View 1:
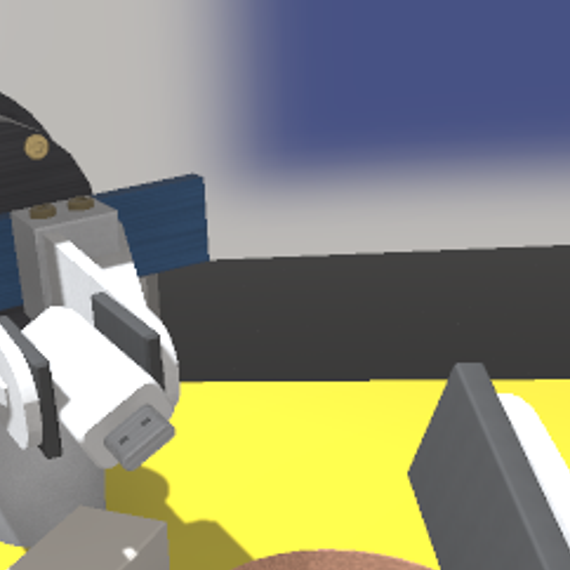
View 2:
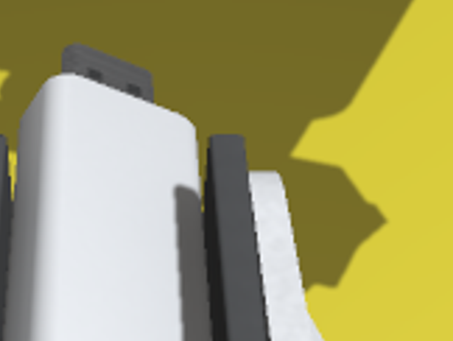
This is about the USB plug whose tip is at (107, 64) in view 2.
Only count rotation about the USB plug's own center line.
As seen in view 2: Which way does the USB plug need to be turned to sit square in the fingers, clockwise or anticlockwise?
anticlockwise
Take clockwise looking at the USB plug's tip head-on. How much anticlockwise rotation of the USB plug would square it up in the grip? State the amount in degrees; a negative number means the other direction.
-28
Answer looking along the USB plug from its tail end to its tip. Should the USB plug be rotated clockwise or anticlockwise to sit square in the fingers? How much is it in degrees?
28° anticlockwise
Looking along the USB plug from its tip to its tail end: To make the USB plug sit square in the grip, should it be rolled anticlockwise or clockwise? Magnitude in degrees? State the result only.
28° clockwise
